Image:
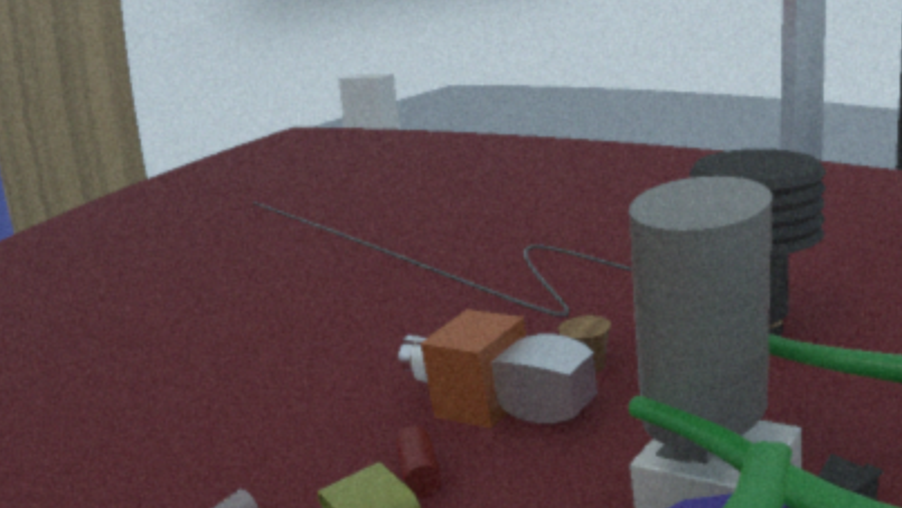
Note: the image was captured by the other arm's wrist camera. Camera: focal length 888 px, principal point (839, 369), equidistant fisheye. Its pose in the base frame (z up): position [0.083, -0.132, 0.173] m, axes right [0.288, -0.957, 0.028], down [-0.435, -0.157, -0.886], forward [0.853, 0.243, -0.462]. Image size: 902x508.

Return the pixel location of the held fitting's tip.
(706, 440)
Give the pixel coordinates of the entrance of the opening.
(690, 439)
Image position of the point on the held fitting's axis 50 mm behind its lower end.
(703, 300)
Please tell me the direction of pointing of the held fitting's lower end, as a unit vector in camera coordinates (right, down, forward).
[-0.05, 0.87, 0.49]
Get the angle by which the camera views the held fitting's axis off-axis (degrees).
55.7 degrees
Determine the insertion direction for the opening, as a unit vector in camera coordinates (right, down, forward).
[-0.03, 0.89, 0.46]
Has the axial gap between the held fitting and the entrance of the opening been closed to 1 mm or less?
Yes
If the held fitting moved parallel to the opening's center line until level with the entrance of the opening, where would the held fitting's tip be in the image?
(706, 442)
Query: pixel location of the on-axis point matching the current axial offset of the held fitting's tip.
(690, 437)
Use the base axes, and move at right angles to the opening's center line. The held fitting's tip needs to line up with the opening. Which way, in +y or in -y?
+y
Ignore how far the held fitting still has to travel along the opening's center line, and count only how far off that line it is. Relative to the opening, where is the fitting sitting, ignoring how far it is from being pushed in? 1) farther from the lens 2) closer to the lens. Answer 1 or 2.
2
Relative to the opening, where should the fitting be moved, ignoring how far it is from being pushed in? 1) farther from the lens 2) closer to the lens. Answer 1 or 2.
1
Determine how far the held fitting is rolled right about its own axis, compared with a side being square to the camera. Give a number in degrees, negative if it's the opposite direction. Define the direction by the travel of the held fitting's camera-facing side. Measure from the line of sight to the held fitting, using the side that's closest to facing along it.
-27.1
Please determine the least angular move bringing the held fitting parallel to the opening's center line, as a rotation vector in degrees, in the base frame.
[-2, 2, 0]
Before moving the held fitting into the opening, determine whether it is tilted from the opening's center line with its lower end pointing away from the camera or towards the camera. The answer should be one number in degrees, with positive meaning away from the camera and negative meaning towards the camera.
2.3
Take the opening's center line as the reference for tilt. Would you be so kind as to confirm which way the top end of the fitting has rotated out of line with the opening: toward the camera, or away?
Toward
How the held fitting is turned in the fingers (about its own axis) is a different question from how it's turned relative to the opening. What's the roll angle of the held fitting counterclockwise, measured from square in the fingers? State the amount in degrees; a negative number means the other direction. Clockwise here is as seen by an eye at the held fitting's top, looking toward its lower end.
10.8
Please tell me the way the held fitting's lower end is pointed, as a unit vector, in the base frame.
[0.03, 0.03, -1.00]
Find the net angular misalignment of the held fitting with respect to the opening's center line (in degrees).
2.5 degrees
